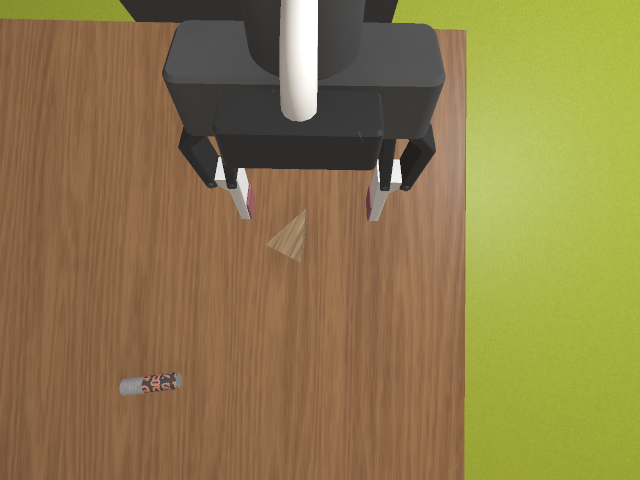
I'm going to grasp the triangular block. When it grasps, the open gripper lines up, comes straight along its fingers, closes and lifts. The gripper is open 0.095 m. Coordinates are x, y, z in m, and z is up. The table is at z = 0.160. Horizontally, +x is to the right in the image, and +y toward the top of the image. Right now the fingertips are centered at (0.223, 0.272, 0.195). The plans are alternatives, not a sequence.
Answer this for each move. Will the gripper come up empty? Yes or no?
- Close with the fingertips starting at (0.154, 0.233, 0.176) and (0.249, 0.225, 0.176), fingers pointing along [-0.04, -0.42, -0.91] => No
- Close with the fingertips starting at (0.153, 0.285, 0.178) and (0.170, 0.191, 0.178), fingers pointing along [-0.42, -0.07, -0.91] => Yes
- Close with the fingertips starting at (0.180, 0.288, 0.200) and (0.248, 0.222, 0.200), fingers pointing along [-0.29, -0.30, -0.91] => Yes
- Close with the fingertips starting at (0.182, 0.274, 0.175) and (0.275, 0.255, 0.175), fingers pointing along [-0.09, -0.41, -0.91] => No
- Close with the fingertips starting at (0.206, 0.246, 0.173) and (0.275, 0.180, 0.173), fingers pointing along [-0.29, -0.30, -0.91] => Yes
